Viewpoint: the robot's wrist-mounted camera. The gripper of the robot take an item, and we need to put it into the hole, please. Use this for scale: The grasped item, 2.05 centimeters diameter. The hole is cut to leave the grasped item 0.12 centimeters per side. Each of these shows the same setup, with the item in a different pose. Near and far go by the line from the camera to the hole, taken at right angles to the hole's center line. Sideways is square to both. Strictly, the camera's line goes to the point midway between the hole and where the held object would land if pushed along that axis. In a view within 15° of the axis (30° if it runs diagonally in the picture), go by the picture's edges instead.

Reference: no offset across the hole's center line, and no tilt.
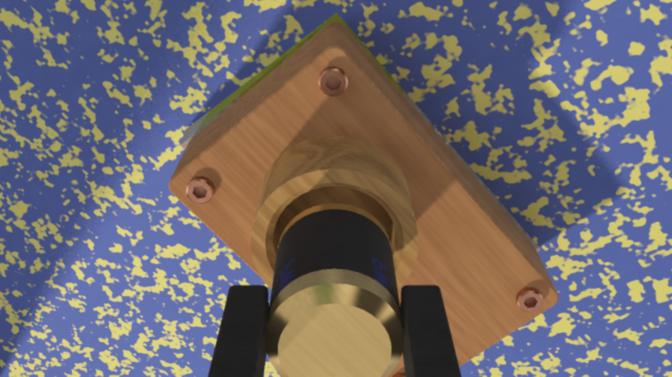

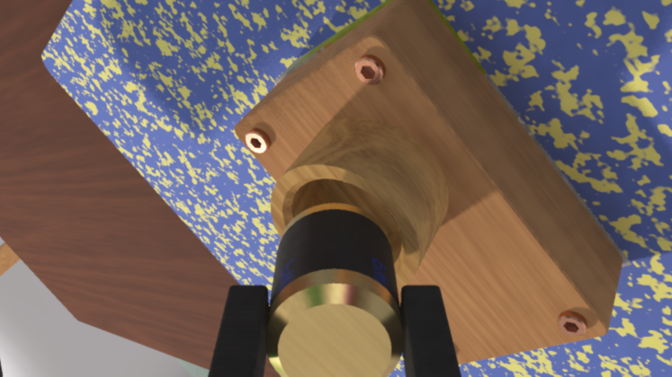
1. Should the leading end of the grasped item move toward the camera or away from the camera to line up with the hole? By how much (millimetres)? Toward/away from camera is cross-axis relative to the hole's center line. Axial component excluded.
away, 0.2 mm
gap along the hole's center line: 4.2 mm

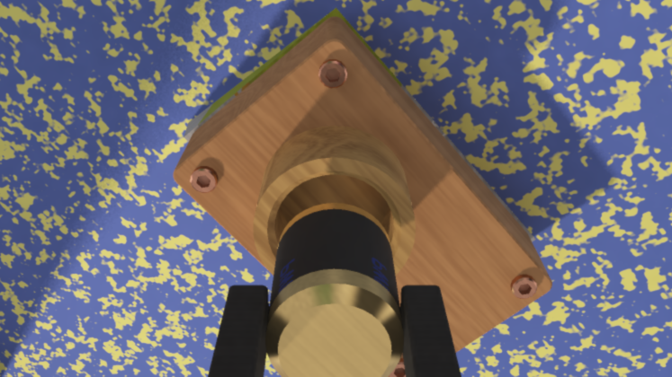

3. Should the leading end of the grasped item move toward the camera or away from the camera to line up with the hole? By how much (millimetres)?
toward, 0.1 mm
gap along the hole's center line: 5.6 mm

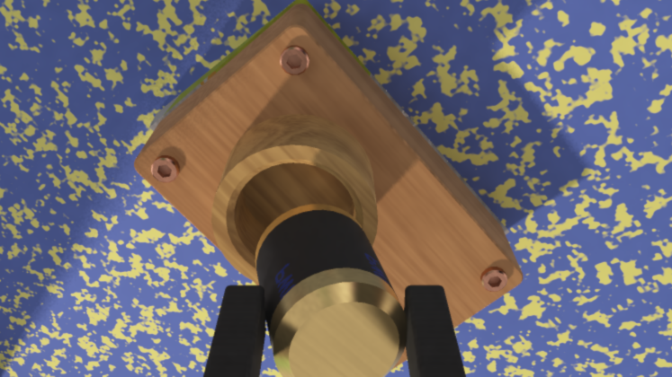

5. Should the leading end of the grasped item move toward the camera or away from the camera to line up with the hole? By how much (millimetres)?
toward, 3.2 mm
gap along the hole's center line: 4.1 mm

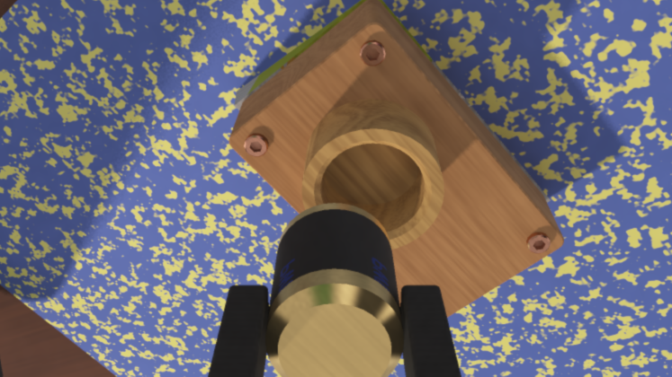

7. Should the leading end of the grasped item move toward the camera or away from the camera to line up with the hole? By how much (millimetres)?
away, 3.4 mm
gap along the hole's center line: 25.5 mm

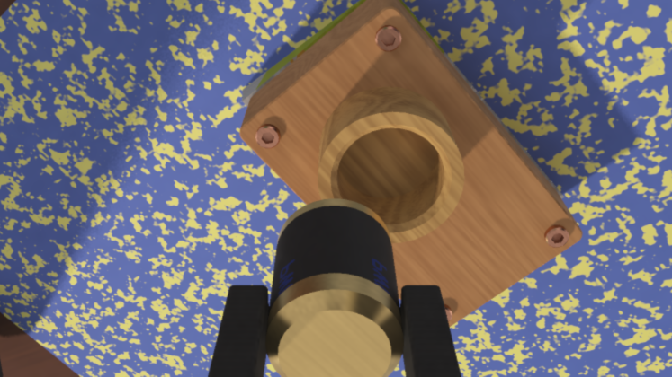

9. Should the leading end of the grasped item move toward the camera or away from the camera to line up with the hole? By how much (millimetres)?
toward, 0.1 mm
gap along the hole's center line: 22.5 mm
